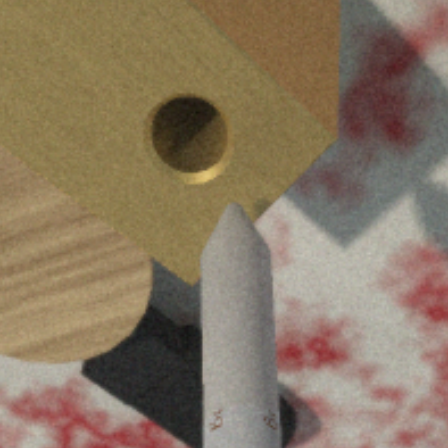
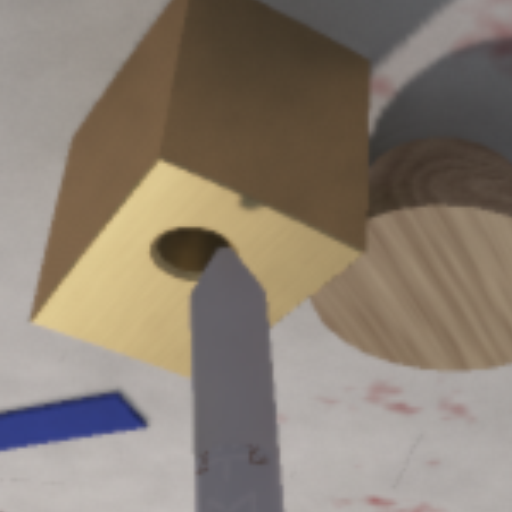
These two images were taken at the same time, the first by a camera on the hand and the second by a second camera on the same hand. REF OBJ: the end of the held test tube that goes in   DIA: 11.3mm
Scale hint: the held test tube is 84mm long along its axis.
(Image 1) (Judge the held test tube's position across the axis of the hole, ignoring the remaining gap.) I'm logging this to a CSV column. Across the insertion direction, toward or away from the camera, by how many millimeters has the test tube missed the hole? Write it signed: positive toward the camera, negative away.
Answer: -6.1
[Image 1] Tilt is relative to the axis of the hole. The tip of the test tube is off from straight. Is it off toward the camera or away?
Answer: toward
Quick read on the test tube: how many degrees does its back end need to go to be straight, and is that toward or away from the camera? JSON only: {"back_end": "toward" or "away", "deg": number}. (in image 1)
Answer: {"back_end": "toward", "deg": 8}
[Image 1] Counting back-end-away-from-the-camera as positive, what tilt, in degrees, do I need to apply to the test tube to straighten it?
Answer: -8 degrees
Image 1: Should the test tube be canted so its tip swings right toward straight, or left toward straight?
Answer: Right
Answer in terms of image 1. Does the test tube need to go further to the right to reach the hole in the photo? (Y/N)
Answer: N
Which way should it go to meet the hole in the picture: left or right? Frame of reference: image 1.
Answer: Left
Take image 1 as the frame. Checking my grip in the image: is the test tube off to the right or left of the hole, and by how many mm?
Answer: Right, 8.6 mm
